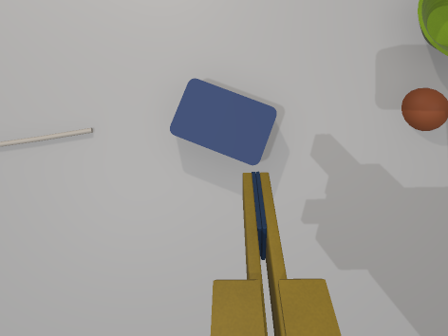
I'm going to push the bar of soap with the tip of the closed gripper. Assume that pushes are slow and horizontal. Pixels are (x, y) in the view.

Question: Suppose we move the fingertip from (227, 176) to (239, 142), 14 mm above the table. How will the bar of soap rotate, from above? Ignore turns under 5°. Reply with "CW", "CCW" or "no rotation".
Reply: CCW
